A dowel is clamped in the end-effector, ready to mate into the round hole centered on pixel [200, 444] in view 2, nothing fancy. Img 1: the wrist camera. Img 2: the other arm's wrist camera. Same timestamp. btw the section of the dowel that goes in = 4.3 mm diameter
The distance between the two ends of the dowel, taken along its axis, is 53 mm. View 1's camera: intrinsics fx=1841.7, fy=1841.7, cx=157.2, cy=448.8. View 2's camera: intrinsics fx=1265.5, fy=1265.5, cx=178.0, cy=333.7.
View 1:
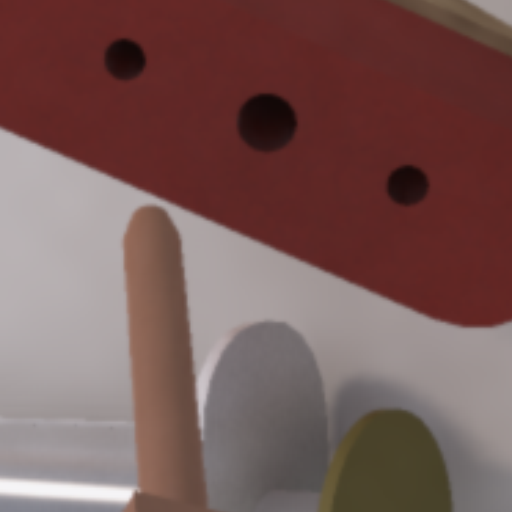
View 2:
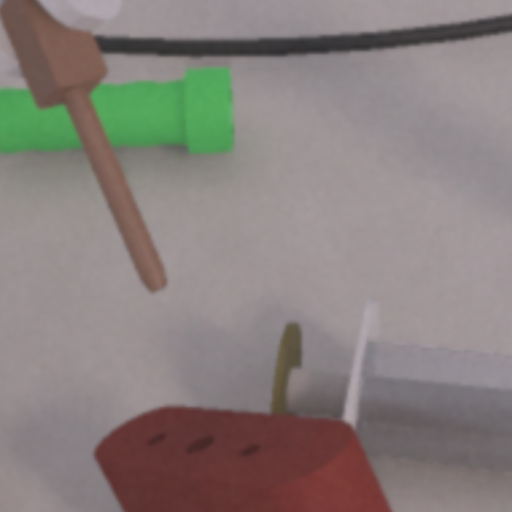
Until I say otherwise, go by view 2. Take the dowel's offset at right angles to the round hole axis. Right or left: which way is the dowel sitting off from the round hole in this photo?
right
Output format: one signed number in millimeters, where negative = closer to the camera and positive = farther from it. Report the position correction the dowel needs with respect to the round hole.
3.8
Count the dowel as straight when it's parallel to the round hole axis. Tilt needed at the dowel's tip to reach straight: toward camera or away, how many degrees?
Away, 21°
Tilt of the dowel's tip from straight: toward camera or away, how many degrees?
Toward, 21°
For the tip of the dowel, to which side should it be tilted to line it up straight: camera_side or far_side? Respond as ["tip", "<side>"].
["tip", "far_side"]
